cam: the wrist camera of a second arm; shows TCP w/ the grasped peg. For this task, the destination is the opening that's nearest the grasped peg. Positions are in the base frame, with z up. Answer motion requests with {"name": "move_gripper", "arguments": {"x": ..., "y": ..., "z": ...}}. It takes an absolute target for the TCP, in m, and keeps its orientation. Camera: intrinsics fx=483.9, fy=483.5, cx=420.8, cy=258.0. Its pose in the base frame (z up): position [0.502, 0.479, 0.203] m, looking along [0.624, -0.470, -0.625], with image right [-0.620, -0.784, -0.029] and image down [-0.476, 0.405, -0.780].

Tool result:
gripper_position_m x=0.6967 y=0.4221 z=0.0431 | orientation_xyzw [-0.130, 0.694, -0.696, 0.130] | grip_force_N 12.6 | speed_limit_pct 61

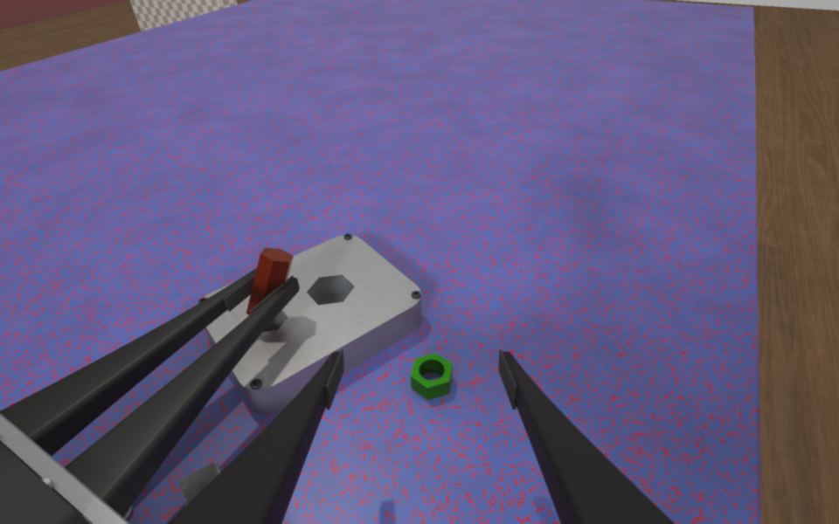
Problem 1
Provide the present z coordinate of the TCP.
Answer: 0.0431
